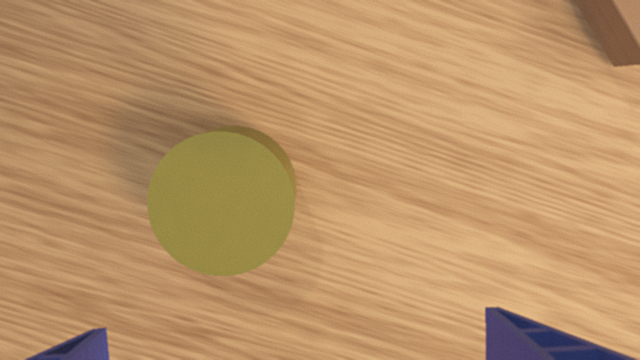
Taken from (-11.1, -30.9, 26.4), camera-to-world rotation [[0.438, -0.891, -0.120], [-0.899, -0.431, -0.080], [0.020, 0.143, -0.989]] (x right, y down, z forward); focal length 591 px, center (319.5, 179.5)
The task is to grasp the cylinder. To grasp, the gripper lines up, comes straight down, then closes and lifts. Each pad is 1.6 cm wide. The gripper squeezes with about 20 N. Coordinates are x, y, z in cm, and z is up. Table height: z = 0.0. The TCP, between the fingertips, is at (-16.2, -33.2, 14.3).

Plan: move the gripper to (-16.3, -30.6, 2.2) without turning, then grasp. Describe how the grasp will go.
It's held firmly, and lifts cleanly.

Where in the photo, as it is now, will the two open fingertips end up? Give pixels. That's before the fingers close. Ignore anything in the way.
(147, 209) and (342, 199)

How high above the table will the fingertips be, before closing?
2.2 cm

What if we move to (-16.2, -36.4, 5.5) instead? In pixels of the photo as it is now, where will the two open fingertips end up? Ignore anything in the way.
(270, 289) and (489, 278)

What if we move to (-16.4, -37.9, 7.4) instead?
(305, 332) and (544, 319)
